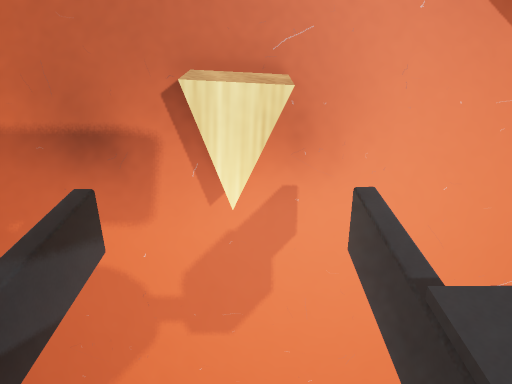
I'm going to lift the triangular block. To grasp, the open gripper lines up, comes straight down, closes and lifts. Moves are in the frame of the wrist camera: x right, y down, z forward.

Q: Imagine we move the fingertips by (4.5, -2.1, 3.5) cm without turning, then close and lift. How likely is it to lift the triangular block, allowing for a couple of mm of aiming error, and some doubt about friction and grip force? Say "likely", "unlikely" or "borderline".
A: unlikely

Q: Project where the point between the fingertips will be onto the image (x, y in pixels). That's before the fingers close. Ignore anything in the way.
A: (342, 163)
